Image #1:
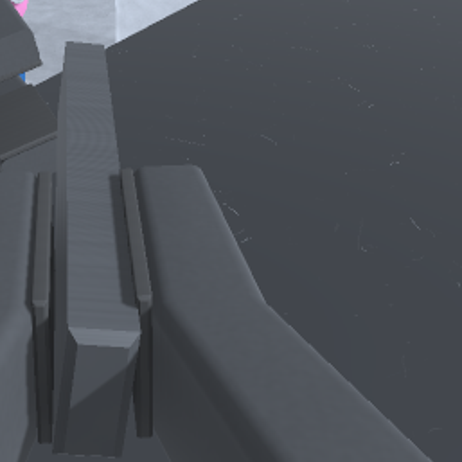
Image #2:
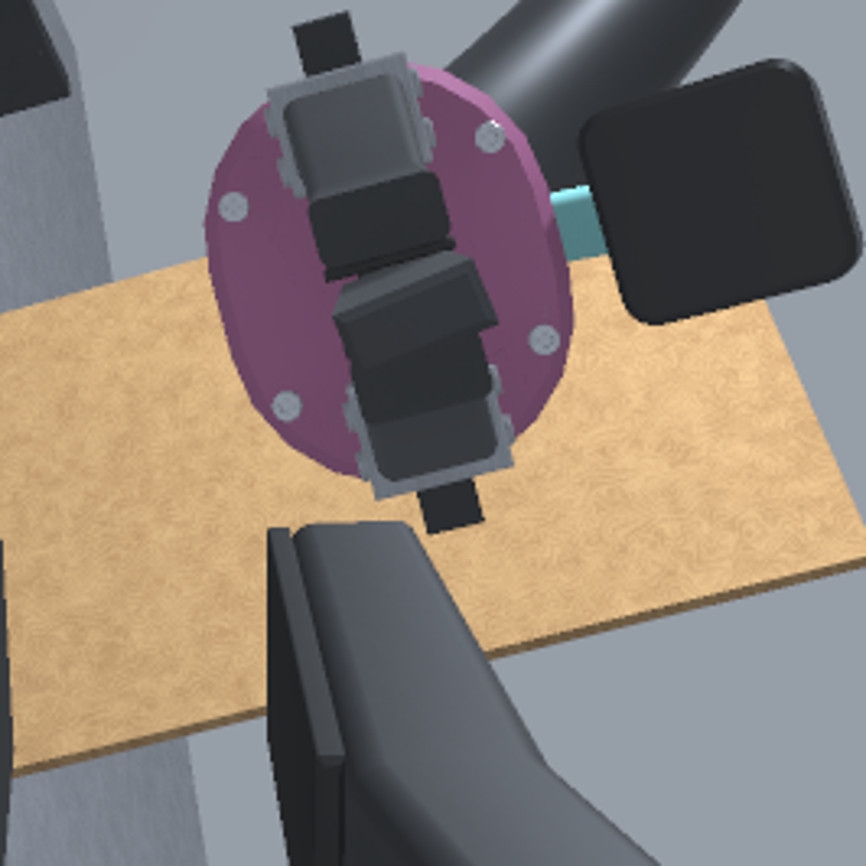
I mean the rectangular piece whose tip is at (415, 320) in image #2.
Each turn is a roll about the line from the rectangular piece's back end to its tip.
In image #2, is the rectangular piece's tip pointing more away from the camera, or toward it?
Toward

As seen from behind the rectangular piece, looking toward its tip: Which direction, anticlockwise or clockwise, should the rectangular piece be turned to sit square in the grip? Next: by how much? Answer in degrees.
7.9° anticlockwise
